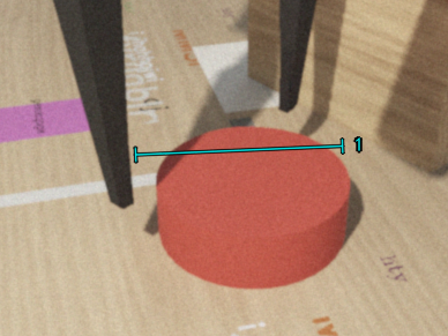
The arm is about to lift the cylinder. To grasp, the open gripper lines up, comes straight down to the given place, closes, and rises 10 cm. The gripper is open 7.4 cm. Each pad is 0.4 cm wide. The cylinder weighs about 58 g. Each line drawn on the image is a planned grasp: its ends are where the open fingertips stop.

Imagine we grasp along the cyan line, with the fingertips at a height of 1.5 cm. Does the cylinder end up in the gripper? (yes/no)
no
